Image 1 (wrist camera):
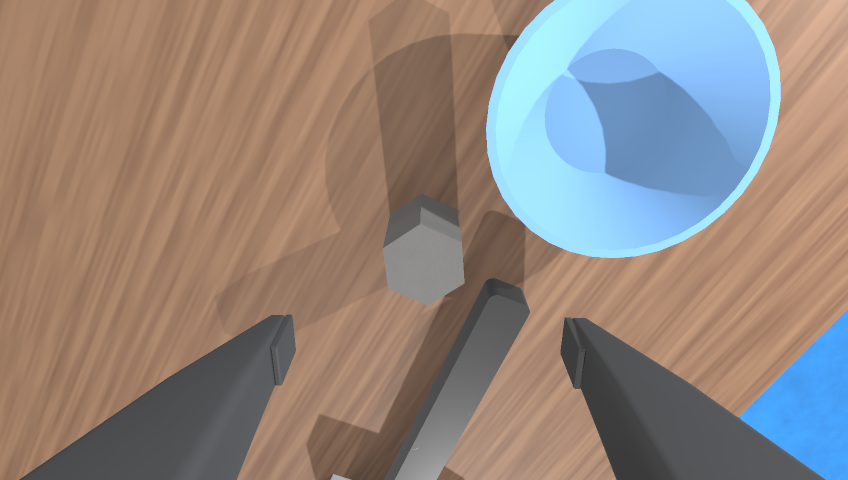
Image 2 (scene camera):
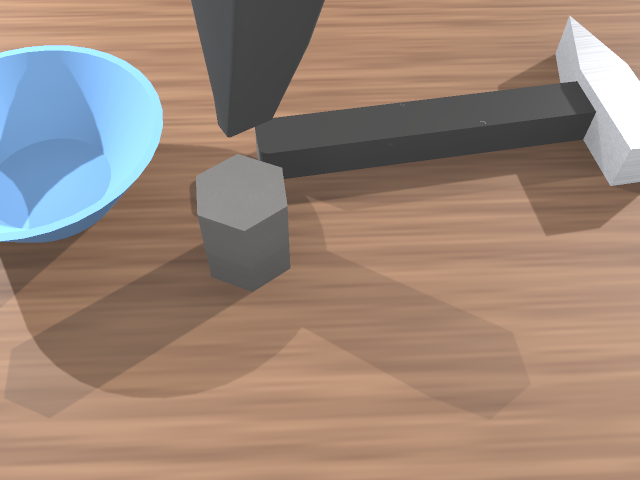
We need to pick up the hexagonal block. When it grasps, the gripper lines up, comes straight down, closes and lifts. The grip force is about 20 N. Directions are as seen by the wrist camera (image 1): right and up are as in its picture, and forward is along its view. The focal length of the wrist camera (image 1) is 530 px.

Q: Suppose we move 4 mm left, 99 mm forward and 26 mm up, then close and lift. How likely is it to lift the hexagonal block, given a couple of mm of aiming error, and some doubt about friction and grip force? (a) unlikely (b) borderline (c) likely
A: c

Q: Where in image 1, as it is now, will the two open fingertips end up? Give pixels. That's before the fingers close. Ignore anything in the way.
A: (338, 238) and (495, 239)

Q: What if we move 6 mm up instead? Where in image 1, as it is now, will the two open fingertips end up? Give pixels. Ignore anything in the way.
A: (294, 308) and (562, 311)

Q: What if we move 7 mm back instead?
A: (288, 337) and (568, 339)

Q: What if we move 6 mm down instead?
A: (294, 354) and (562, 356)

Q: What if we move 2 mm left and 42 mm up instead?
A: (288, 175) and (555, 177)

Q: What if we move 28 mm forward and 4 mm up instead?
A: (316, 305) and (538, 307)

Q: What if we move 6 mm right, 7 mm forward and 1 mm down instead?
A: (320, 332) and (576, 335)
